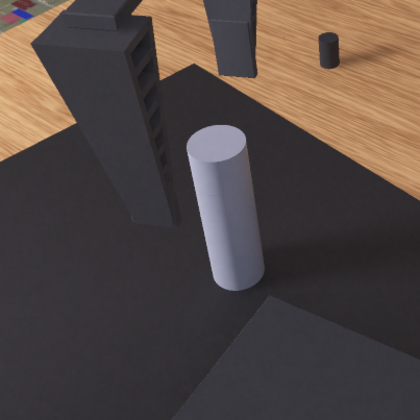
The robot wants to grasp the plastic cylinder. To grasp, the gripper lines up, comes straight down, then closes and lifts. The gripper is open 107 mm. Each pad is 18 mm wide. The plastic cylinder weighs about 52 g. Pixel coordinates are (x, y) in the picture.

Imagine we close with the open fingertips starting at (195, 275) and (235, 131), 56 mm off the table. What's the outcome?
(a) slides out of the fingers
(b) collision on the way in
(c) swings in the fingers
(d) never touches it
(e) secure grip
e
